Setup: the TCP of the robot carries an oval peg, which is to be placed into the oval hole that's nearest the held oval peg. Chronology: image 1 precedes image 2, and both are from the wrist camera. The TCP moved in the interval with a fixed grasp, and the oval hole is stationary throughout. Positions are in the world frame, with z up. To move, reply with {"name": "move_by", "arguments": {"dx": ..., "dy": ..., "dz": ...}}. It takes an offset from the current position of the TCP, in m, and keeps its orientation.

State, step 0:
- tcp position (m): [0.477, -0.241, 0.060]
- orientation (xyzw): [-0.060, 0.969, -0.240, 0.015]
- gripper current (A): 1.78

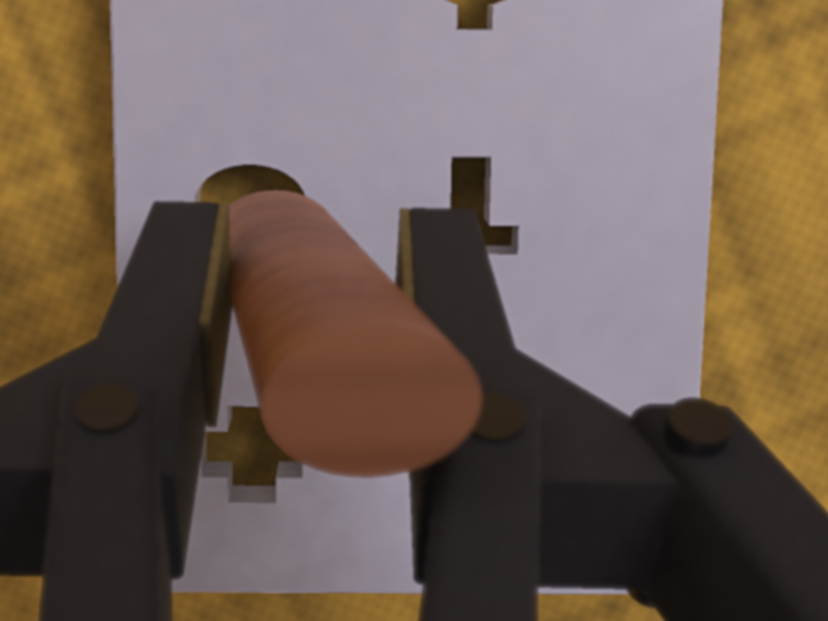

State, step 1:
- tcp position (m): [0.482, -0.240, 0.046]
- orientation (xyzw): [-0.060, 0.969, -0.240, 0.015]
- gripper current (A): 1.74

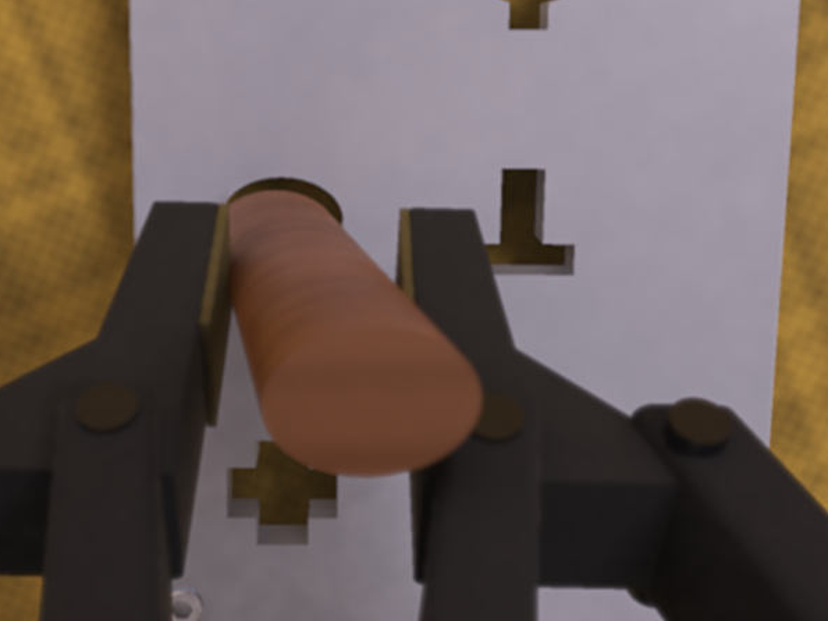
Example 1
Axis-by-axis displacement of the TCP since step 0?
[0.005, 0.001, -0.014]
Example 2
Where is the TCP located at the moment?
[0.482, -0.240, 0.046]
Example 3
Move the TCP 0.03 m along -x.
{"name": "move_by", "arguments": {"dx": -0.030, "dy": 0.000, "dz": 0.000}}
